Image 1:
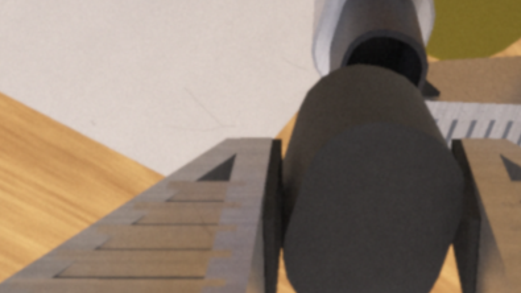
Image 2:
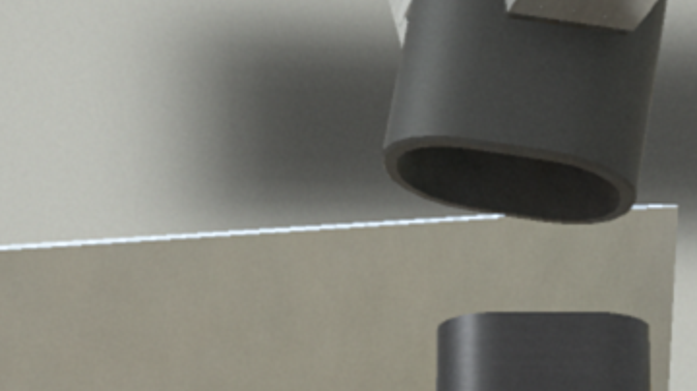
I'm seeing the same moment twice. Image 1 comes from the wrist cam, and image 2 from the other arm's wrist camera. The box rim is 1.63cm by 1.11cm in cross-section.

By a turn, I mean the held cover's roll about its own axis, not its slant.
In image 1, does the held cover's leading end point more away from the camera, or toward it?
away

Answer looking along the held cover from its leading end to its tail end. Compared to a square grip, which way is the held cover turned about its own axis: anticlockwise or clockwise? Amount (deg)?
17° anticlockwise
